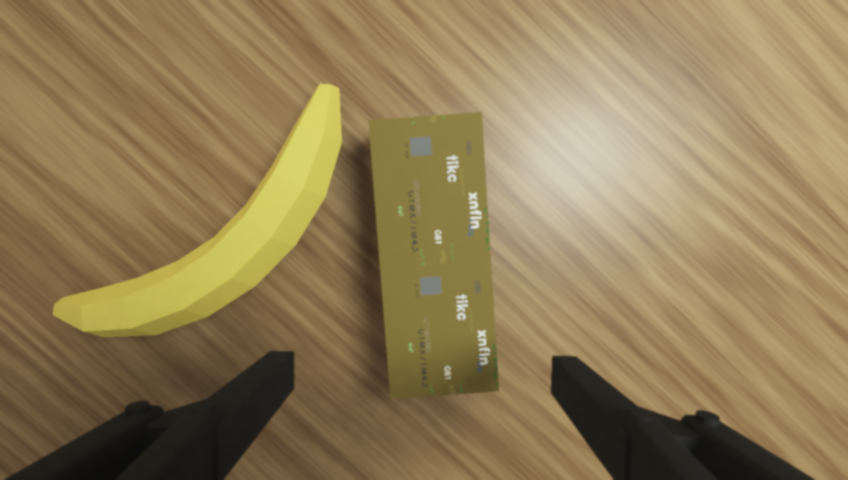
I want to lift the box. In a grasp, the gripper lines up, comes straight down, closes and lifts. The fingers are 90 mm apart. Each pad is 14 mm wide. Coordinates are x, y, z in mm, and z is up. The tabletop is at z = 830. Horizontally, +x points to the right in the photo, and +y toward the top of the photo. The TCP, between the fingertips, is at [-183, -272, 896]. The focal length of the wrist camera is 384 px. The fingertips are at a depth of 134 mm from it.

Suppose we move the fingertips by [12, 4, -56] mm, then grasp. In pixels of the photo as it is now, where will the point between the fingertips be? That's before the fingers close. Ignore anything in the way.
[447, 319]

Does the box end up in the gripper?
Yes
